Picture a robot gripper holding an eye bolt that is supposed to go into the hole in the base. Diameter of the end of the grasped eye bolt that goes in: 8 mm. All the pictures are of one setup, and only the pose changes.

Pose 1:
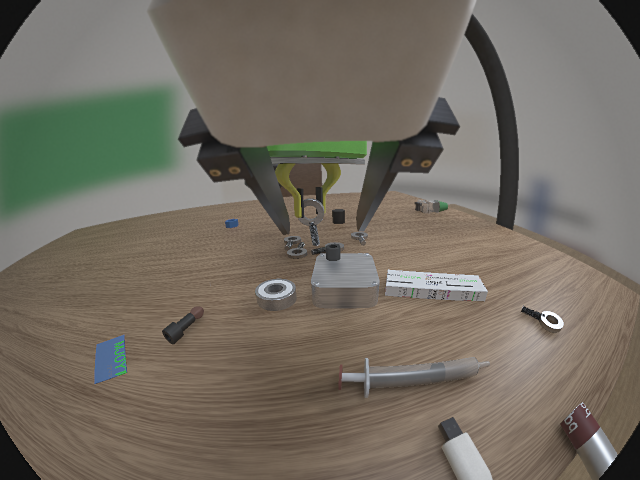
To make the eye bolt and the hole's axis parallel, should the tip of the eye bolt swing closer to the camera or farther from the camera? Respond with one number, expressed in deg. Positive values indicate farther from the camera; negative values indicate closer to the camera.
-5
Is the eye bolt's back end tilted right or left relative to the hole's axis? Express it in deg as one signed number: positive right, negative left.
-6
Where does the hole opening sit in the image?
(333, 246)
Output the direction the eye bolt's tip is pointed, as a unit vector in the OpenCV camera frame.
[0.15, 0.90, 0.41]
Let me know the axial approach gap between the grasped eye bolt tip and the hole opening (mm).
3.8

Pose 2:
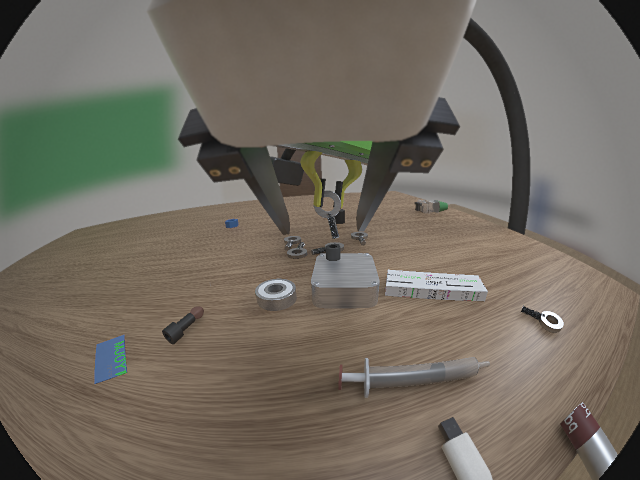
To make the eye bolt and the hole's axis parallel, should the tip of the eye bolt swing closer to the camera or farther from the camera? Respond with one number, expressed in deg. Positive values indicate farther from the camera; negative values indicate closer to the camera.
+6
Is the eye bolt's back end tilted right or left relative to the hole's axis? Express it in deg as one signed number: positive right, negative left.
-13
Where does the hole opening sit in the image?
(333, 246)
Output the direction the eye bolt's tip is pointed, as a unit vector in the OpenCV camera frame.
[0.25, 0.94, 0.21]
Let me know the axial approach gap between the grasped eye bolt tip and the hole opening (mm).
10.9

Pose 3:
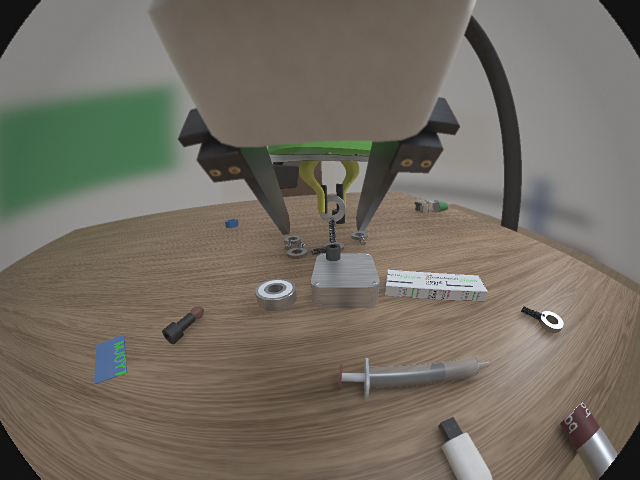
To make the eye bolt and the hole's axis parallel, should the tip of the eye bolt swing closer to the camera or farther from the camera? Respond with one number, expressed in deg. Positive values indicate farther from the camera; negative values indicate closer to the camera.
+3
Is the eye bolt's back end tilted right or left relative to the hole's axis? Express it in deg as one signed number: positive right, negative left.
0
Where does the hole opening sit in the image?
(333, 246)
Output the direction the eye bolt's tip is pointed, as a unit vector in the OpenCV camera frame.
[0.04, 0.96, 0.29]
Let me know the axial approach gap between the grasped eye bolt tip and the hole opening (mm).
5.2

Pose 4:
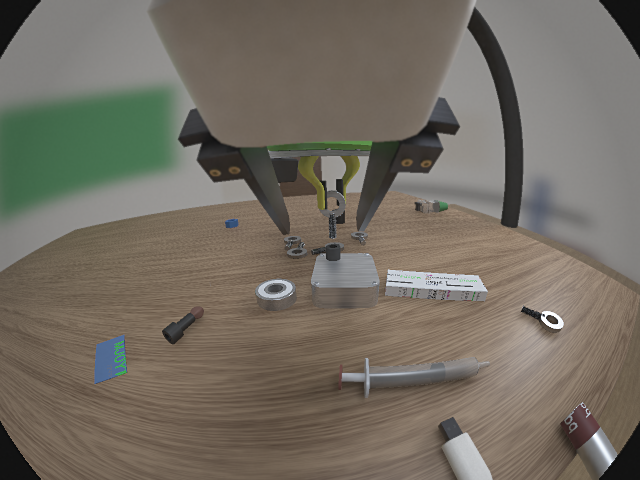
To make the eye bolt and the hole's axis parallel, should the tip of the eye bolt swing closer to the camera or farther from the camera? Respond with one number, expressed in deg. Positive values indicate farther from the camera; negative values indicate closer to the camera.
0
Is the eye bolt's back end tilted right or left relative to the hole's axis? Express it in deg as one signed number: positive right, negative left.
0
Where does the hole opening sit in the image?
(333, 246)
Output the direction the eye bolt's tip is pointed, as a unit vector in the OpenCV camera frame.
[0.04, 0.94, 0.33]
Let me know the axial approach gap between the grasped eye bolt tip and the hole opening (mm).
9.8

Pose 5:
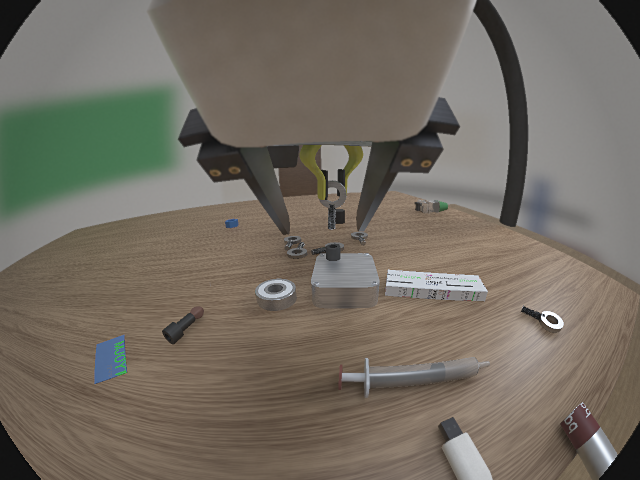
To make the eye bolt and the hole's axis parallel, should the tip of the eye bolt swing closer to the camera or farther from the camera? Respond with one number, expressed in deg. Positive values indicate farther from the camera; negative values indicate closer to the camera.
-4
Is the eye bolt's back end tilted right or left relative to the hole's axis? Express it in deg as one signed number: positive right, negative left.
+3
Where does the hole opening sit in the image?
(333, 246)
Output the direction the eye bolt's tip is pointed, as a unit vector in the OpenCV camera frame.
[-0.01, 0.91, 0.40]
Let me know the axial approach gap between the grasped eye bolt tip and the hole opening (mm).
20.1

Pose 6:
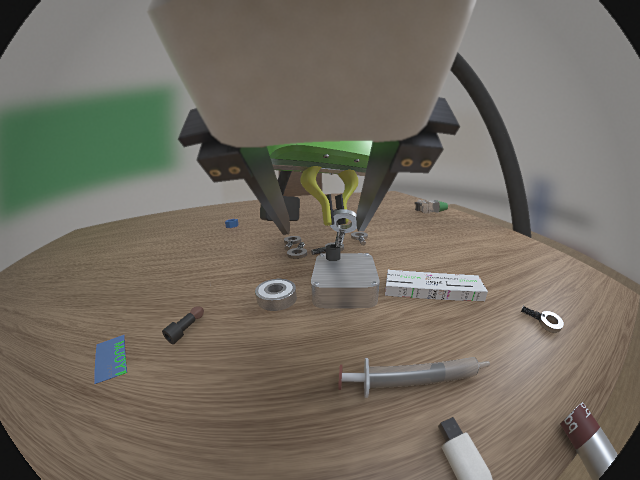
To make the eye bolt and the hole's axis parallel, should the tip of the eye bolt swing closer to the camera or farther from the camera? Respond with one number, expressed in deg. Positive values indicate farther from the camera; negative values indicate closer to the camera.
-33
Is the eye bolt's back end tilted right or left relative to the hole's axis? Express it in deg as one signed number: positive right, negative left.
+9
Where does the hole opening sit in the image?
(333, 246)
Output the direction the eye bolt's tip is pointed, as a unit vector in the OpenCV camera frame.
[-0.09, 0.60, 0.80]
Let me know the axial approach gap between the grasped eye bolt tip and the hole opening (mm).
3.0

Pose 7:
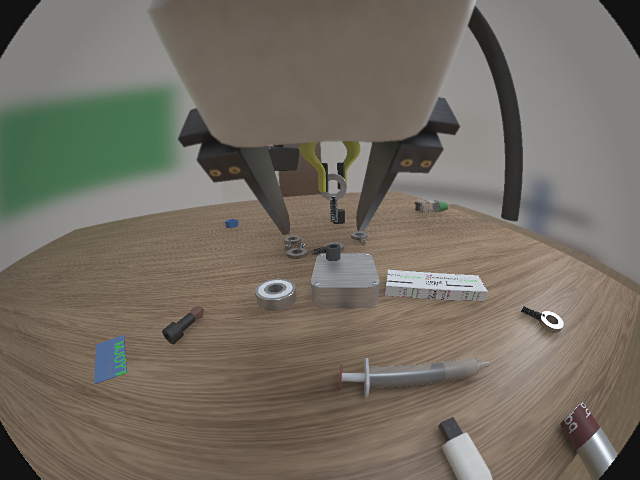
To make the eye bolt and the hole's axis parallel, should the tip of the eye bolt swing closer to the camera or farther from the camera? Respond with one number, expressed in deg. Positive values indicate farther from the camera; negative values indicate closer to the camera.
0
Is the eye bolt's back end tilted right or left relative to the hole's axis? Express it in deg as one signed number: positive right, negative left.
0
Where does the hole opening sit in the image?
(333, 246)
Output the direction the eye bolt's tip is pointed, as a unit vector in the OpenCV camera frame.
[0.05, 0.94, 0.34]
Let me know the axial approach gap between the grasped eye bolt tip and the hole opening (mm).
26.3

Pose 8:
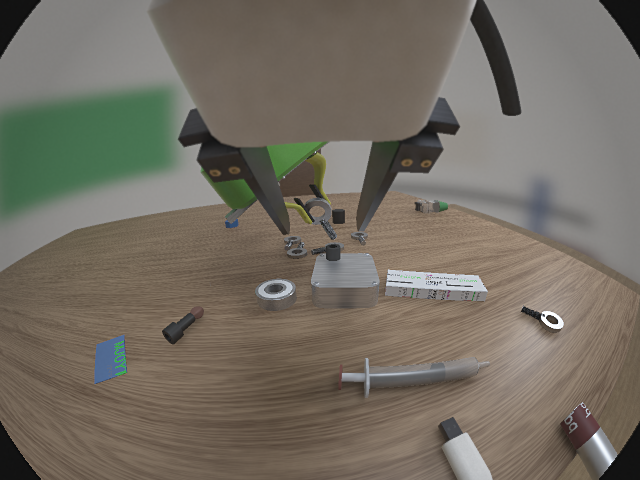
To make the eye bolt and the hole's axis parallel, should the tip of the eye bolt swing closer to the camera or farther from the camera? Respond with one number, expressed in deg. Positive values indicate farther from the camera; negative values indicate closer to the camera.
-20
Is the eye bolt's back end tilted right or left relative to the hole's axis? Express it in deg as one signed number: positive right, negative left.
-26
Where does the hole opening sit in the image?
(333, 246)
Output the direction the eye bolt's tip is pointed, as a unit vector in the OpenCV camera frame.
[0.49, 0.69, 0.54]
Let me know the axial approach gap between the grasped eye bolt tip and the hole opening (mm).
10.6
